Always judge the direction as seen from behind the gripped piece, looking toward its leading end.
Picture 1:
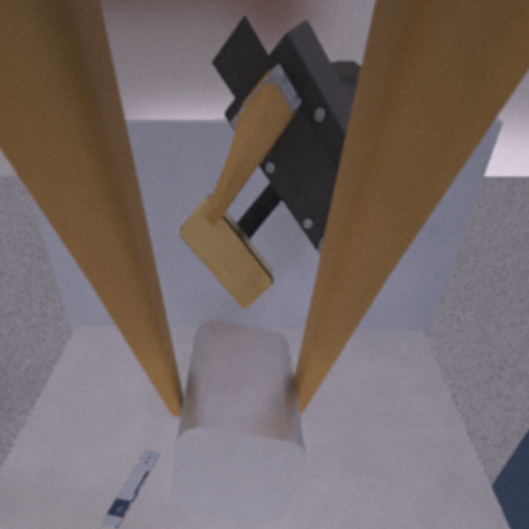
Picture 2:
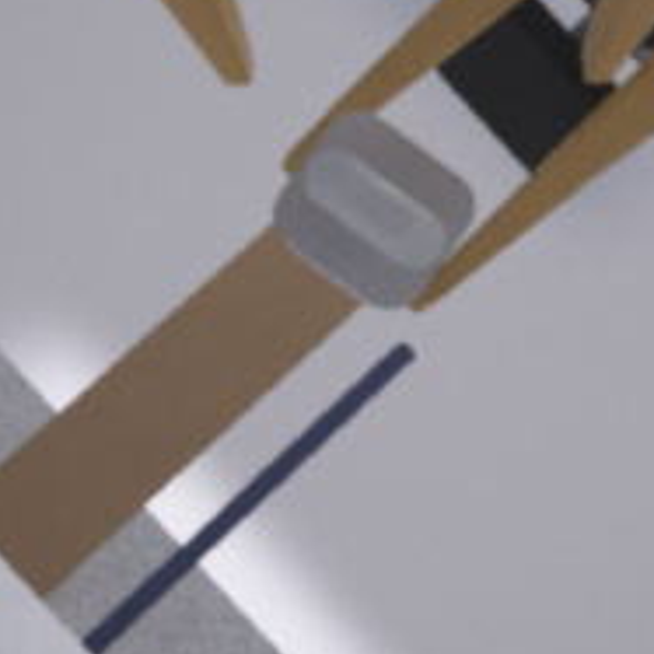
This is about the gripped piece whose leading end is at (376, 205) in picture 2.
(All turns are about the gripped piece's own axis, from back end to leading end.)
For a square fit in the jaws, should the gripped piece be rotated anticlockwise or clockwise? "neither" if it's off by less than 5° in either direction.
anticlockwise

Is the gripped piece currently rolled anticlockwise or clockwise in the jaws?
clockwise
